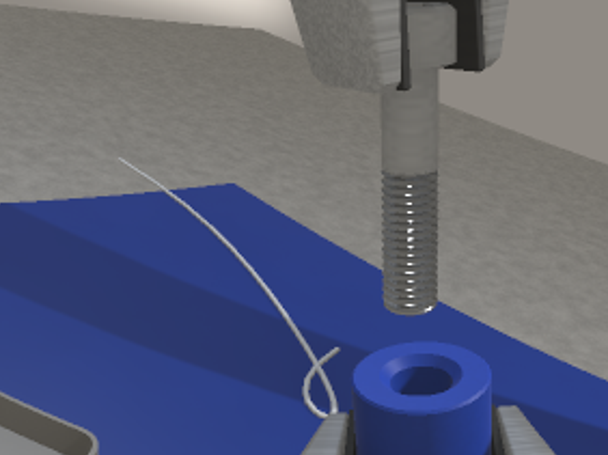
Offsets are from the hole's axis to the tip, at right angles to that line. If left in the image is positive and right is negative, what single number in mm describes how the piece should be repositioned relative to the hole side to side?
-1 mm

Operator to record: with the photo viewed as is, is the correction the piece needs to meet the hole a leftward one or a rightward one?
Rightward

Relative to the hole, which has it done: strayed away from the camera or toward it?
away

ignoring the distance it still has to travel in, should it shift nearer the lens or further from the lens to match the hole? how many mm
nearer the lens, 1 mm

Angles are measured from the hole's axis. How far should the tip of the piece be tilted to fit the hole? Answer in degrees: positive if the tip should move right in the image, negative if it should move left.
+2°
